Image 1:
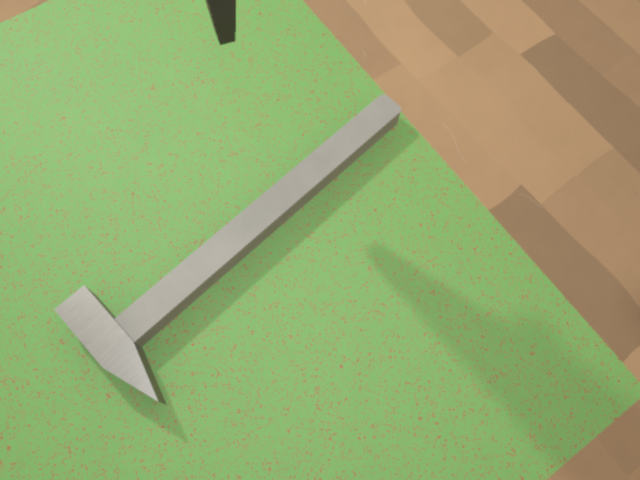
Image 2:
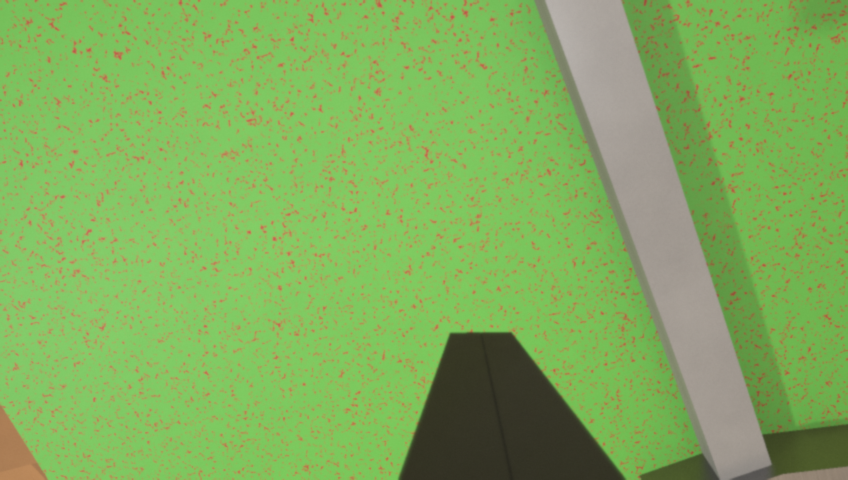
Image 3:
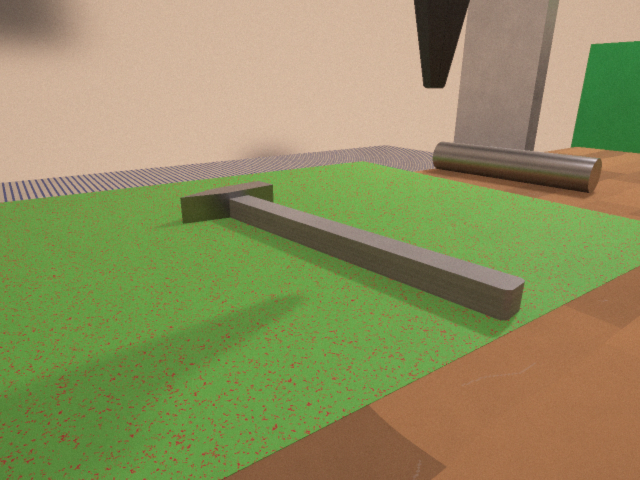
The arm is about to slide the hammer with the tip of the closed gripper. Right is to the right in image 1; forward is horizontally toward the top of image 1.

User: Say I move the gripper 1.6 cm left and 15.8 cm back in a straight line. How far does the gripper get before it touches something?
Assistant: All the way
